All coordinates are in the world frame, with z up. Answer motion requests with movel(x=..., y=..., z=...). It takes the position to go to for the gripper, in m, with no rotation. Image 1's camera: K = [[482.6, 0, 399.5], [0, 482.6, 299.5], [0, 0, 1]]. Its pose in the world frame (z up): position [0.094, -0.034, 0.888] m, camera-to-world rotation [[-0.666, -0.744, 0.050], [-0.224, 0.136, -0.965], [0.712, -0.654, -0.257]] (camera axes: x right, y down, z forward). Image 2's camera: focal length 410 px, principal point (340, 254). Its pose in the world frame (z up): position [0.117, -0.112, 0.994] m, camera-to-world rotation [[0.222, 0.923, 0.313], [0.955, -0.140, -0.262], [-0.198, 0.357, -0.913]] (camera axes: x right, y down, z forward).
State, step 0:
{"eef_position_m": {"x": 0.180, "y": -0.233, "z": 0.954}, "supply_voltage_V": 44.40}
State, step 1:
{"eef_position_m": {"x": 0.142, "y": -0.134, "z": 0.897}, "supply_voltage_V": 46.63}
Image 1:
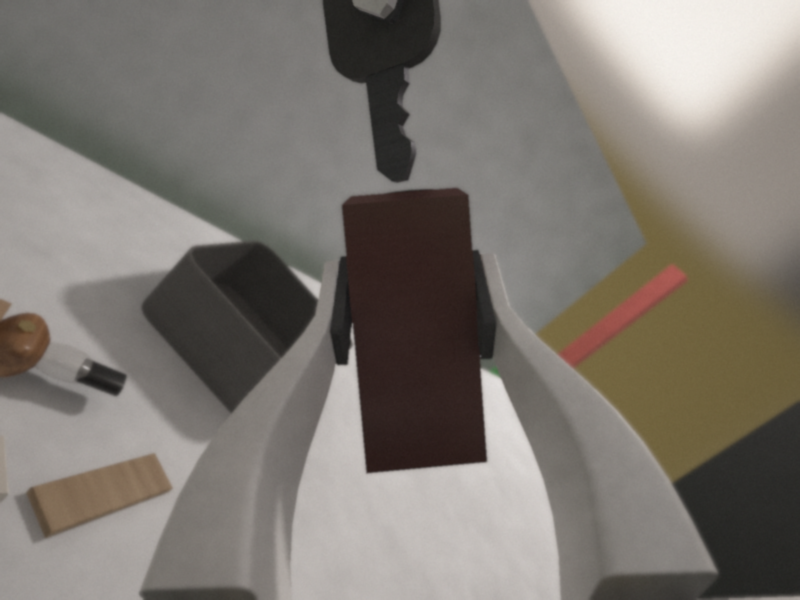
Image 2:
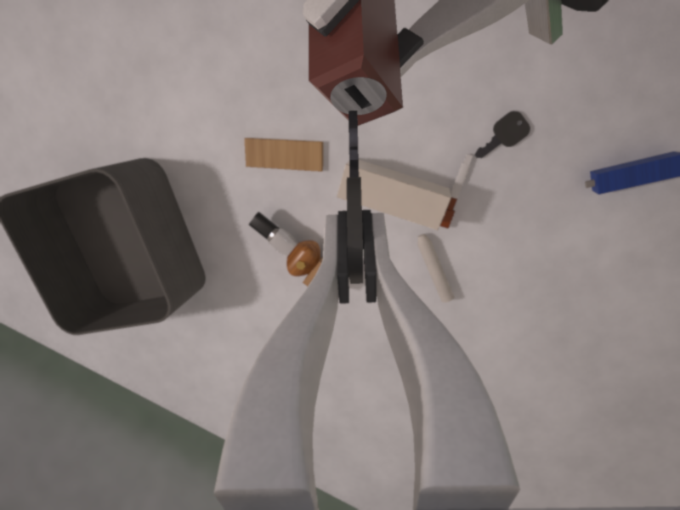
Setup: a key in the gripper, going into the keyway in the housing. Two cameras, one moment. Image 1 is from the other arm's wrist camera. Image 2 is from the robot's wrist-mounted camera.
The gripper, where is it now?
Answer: {"x": 0.142, "y": -0.134, "z": 0.897}

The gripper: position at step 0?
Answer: {"x": 0.180, "y": -0.233, "z": 0.954}
